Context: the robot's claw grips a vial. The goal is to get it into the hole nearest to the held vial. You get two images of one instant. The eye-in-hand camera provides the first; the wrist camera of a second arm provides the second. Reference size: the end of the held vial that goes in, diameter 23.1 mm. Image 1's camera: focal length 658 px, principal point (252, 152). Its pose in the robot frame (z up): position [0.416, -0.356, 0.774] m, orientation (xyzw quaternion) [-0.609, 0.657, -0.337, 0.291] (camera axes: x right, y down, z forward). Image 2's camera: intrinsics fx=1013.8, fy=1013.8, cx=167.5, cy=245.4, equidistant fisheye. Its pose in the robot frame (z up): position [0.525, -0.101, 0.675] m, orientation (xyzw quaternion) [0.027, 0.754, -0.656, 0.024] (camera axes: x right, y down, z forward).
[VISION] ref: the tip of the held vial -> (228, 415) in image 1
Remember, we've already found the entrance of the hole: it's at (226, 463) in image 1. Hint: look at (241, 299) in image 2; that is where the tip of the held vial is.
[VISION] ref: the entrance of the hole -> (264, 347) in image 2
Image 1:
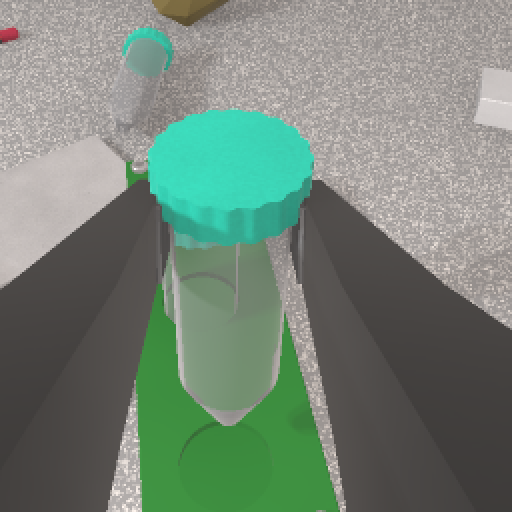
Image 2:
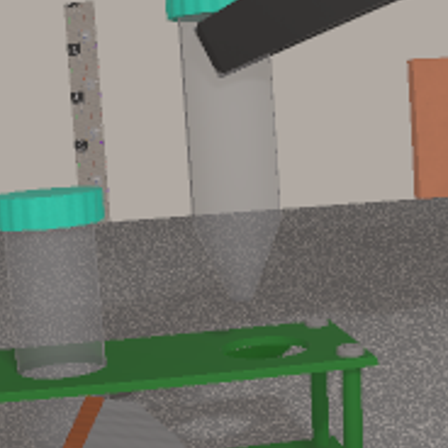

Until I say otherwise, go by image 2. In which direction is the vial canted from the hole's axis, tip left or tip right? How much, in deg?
0 degrees
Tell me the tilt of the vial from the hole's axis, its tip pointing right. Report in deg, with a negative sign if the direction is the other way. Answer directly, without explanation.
0
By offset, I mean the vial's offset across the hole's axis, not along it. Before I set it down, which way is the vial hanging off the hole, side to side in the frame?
Left
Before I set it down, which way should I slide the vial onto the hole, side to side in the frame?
Right
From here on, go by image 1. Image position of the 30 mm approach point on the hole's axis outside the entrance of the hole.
(226, 396)
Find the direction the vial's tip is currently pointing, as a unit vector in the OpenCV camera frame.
[-0.03, 0.80, 0.60]
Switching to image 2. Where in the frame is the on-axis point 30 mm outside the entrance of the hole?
(258, 234)
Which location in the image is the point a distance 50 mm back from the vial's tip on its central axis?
(229, 108)
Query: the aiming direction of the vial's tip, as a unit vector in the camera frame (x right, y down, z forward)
[0.07, 0.99, 0.14]
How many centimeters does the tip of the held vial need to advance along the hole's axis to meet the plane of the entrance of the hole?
1.3 cm
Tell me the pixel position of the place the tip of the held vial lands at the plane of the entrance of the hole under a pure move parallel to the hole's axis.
(244, 347)
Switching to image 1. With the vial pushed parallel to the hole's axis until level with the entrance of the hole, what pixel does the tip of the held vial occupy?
(228, 443)
